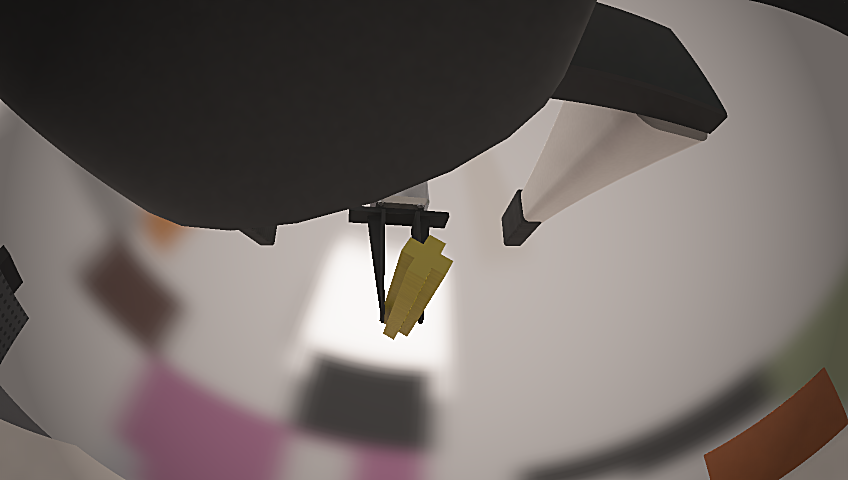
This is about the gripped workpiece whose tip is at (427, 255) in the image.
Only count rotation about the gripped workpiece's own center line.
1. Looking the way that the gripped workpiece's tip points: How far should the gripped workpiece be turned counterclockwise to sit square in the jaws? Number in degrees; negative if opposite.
-30.6
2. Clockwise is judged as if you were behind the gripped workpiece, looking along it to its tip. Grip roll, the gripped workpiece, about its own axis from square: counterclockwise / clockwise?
Counterclockwise
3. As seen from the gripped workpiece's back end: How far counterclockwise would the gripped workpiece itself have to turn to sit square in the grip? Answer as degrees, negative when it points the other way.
-30.6
